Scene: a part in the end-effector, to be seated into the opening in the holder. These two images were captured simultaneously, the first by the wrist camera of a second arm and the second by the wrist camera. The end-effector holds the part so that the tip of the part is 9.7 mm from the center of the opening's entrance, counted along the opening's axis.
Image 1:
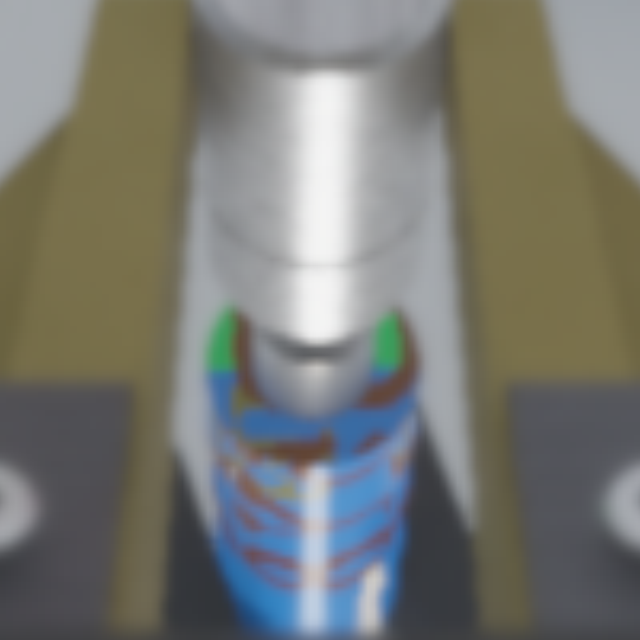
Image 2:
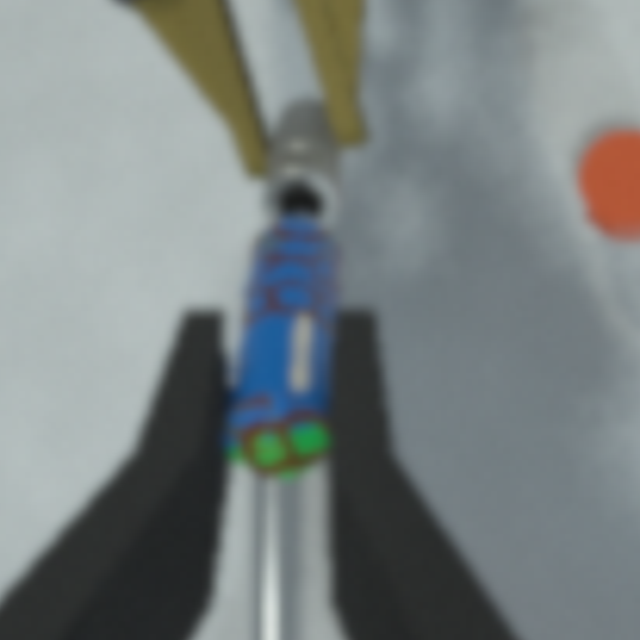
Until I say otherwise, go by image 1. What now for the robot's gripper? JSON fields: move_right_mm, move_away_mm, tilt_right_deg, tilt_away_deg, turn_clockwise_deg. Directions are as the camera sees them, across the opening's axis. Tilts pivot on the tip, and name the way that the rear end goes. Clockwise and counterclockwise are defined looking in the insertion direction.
{"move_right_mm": -0.1, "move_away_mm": -0.2, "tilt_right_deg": 0, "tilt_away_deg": 0, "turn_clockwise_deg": 0}
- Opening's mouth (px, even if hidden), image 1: (315, 240)
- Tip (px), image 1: (314, 311)
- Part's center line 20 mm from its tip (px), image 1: (311, 441)
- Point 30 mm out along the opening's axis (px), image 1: (309, 446)
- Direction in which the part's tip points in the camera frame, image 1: [0.01, -0.52, -0.85]
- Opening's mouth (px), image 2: (300, 204)
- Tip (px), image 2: (298, 235)
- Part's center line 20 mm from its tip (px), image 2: (290, 306)
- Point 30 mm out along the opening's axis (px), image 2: (289, 306)
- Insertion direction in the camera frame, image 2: [0.00, -0.48, 0.88]
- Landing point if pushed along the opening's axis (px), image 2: (301, 205)
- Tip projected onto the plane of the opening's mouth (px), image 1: (316, 237)
